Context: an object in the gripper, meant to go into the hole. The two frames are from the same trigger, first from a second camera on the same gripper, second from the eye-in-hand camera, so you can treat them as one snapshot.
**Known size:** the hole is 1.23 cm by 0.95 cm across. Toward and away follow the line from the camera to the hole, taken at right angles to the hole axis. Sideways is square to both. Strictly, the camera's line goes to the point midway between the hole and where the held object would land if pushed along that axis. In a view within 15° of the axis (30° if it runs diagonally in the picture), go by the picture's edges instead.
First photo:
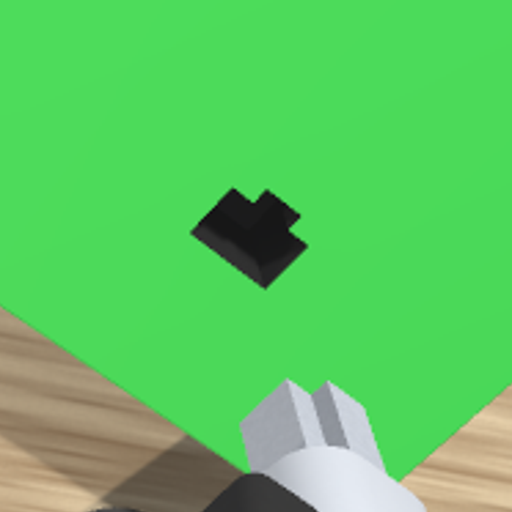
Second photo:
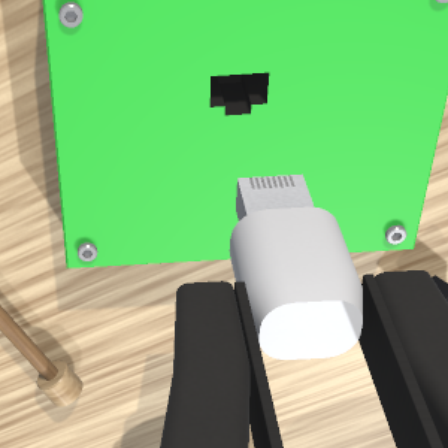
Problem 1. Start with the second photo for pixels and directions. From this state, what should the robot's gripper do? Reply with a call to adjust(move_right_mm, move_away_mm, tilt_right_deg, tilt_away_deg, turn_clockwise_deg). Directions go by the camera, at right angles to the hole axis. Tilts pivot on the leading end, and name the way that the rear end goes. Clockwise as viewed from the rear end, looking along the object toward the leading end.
adjust(0.2, 0.2, 0, 0, 0)
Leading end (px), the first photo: [304, 429]
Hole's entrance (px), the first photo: [249, 239]
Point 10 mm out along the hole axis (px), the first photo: [261, 281]
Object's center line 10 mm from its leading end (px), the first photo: [321, 488]
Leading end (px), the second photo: [268, 191]
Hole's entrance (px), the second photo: [239, 90]
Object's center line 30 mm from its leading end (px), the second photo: [300, 296]
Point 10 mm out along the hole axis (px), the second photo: [246, 113]
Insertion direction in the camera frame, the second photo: [-0.01, -0.66, 0.75]
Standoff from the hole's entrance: 39.3 mm
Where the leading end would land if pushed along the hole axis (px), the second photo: [238, 89]
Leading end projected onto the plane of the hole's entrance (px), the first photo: [249, 241]
